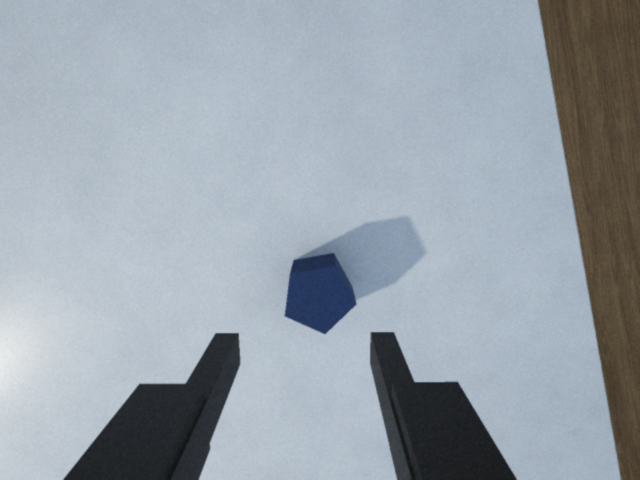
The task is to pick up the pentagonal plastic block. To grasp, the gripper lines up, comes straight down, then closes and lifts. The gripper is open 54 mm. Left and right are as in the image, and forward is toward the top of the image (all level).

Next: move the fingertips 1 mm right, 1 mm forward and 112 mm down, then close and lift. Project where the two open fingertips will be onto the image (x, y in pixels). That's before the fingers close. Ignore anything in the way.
(275, 266) and (351, 265)

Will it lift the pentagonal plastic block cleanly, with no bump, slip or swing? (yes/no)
no
